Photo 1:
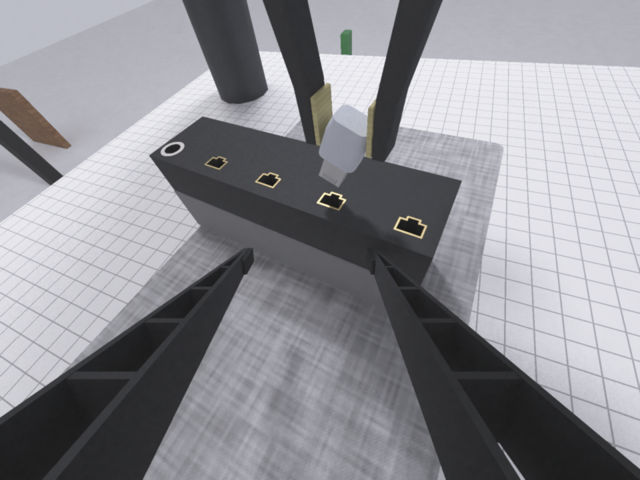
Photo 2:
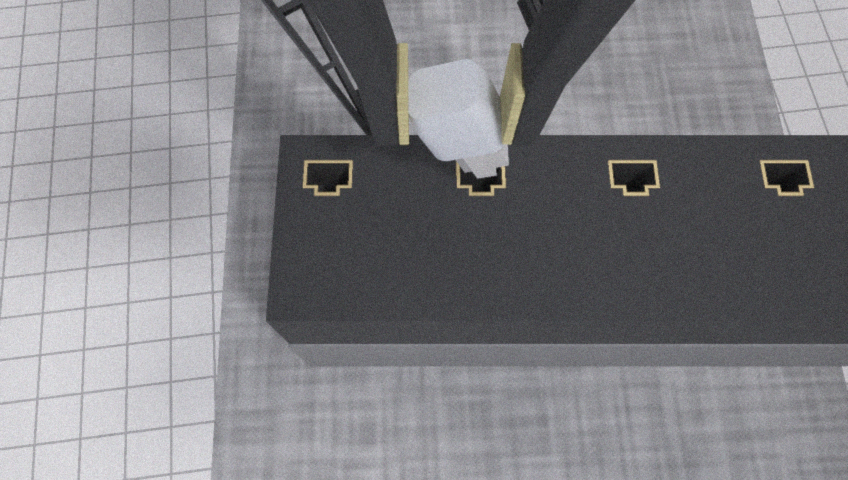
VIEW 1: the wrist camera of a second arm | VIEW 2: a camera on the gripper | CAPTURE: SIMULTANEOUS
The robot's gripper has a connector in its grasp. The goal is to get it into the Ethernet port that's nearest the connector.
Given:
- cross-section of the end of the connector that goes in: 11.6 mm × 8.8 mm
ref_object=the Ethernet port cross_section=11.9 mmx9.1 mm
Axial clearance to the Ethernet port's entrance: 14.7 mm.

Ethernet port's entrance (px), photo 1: (331, 201)
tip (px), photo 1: (331, 177)
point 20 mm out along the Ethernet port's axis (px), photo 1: (328, 171)
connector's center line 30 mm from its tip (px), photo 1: (351, 130)
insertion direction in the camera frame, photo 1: [0.10, 0.59, 0.80]
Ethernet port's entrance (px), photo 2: (480, 174)
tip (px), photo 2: (486, 157)
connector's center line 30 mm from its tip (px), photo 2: (449, 100)
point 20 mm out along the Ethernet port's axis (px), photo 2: (488, 140)
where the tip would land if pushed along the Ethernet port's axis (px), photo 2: (481, 181)
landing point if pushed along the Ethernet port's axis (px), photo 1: (333, 198)

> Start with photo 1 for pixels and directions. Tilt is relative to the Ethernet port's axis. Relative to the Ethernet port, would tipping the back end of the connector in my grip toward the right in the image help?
No

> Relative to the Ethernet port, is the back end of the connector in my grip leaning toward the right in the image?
Yes

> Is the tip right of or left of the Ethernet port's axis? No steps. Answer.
right

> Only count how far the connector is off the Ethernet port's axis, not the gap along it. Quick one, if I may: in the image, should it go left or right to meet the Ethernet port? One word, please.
left

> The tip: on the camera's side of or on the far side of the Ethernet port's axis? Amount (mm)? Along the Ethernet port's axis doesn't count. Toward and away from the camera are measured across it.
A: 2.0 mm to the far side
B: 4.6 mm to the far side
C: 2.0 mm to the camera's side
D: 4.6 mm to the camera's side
A

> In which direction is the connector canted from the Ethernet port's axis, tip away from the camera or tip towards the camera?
away

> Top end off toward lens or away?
toward

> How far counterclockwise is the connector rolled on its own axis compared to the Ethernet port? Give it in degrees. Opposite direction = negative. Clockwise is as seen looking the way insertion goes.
0
